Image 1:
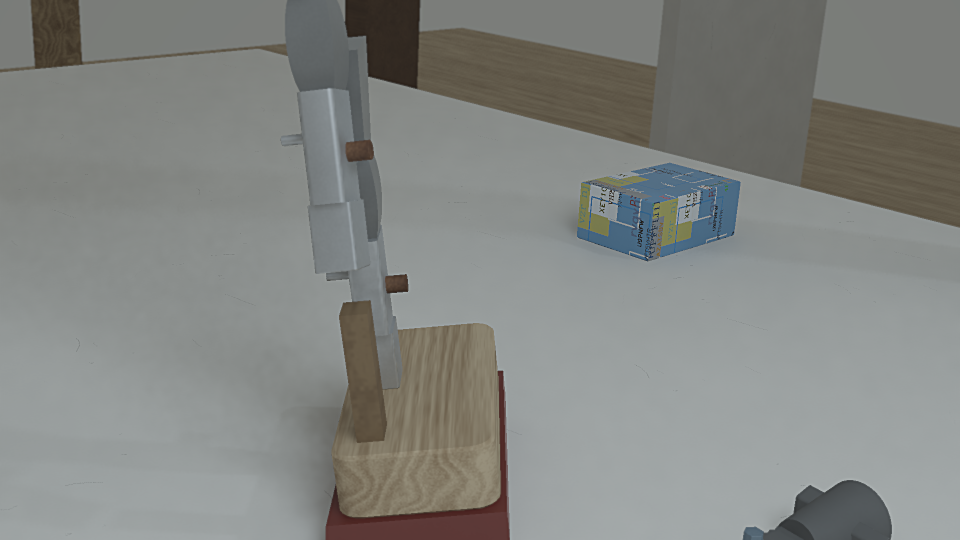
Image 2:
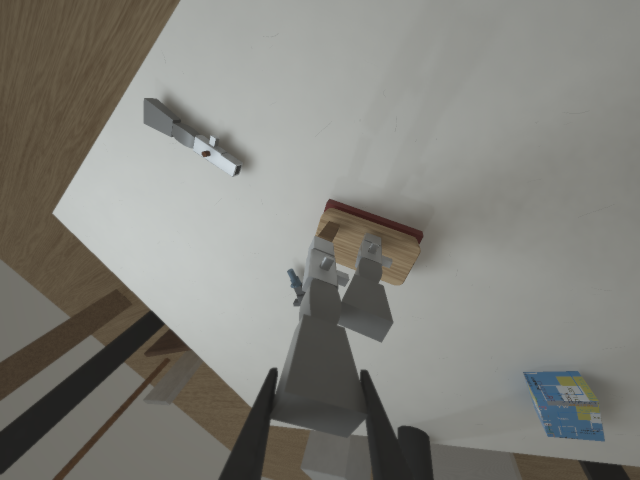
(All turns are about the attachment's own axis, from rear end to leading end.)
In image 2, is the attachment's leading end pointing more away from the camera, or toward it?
away
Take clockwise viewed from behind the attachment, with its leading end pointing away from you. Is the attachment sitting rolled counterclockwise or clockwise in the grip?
clockwise
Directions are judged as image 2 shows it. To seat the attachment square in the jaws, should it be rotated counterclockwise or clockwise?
counterclockwise
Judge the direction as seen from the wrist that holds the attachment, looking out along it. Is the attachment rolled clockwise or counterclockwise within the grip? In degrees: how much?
23° clockwise
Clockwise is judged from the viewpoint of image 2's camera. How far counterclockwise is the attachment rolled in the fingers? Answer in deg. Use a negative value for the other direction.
-23
